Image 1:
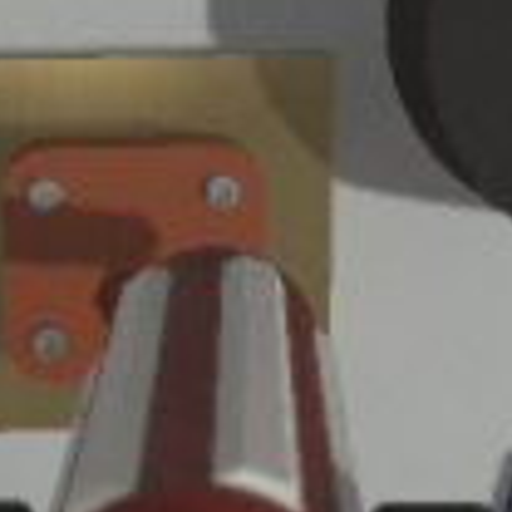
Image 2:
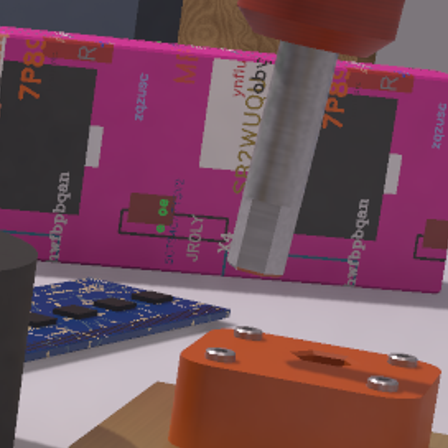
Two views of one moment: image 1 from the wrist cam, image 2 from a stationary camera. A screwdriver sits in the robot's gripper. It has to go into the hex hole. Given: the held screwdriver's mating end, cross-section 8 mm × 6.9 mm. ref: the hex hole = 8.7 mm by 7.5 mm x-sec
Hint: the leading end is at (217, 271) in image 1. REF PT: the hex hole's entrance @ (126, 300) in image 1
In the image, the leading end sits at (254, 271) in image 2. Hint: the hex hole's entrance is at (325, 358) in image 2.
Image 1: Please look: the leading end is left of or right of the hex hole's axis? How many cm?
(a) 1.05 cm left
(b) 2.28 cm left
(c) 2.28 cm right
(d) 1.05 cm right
d
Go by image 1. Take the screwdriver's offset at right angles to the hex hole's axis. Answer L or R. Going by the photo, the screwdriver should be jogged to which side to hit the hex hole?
L
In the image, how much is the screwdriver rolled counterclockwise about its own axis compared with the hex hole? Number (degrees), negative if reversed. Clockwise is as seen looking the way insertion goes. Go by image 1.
0
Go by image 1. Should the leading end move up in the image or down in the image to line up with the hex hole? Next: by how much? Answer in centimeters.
down, 0.60 cm
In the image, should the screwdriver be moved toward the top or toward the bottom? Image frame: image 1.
Bottom
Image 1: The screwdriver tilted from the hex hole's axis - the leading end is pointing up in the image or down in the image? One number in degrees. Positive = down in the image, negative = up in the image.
-2
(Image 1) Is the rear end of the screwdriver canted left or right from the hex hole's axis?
left
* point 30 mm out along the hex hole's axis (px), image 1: (134, 358)
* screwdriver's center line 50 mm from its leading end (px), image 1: (210, 396)
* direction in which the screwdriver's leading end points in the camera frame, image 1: [0.08, -0.29, 0.95]
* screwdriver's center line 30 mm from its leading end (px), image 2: (307, 56)
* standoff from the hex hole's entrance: 1.14 cm
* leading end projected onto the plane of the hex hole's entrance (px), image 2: (242, 351)
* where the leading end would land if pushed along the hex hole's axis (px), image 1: (210, 253)
